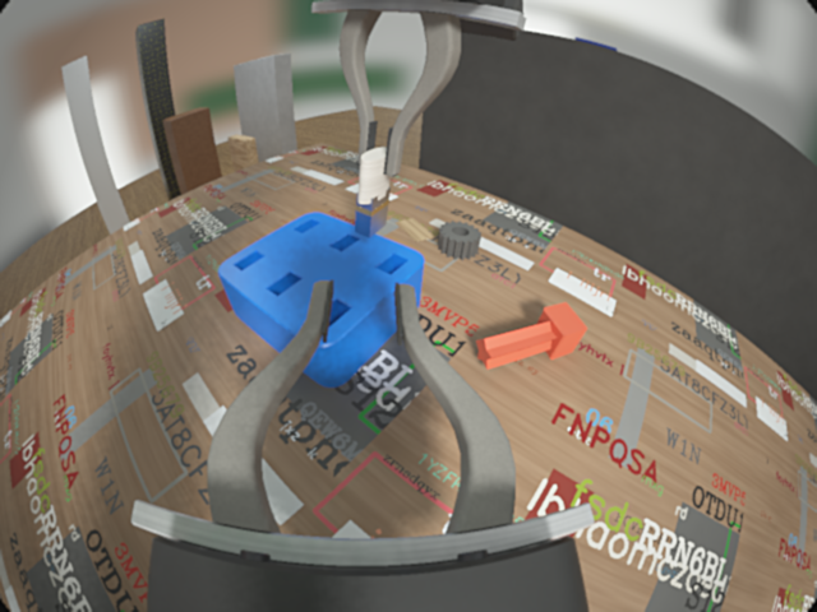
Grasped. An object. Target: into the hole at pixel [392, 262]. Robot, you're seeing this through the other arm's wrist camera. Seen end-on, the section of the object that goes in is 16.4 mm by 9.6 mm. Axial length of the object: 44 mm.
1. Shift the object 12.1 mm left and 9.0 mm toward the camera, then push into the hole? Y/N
No. That move goes the wrong way. Tilt the object's back end 5° left and 4° away from the camera, pivoting on its tip. Twist it 6° clockwise, as seen from its back end. Shift the object 12.1 mm right and 9.0 mm toward the camera. Then push it straight in.
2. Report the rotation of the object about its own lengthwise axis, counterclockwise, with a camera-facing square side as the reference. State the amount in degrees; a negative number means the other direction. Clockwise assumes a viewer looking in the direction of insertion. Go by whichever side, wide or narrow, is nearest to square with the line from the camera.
-31
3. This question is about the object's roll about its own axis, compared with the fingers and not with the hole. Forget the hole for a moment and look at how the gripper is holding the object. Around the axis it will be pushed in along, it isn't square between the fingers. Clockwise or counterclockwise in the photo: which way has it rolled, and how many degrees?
counterclockwise, 7 degrees
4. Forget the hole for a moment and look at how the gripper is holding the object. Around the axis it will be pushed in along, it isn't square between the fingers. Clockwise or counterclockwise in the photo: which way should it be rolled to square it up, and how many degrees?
clockwise, 7 degrees
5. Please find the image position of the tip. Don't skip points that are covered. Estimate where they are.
[370, 228]
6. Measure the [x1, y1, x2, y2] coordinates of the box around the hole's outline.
[375, 252, 408, 273]
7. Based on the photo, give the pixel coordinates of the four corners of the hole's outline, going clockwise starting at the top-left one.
[375, 266], [394, 252], [408, 259], [390, 273]
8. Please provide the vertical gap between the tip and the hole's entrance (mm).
16.7 mm
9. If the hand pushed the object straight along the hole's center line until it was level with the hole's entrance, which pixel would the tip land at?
[371, 253]
